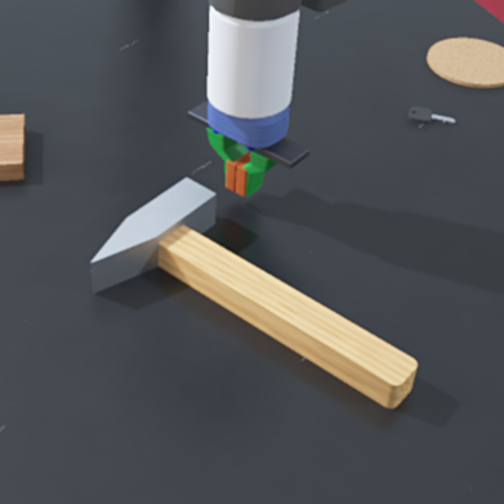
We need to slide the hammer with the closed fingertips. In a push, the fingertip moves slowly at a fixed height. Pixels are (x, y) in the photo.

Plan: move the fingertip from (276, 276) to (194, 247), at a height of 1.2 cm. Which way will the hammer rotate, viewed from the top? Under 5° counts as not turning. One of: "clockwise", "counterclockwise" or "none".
clockwise
